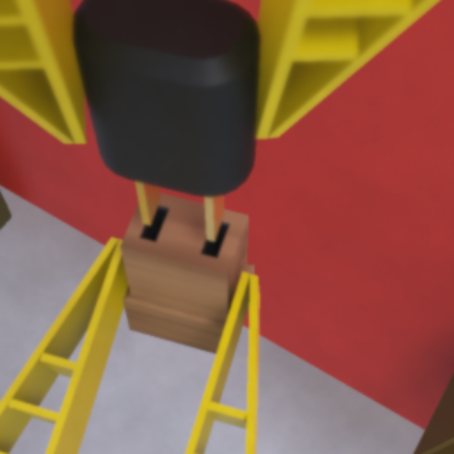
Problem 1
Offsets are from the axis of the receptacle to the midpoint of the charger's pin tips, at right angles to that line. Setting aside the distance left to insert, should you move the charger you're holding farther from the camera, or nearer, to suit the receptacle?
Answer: Farther

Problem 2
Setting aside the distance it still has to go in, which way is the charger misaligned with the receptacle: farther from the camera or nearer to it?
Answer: Nearer

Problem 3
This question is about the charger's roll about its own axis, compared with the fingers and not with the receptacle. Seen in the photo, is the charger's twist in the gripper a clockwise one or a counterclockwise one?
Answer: It's a clockwise twist.
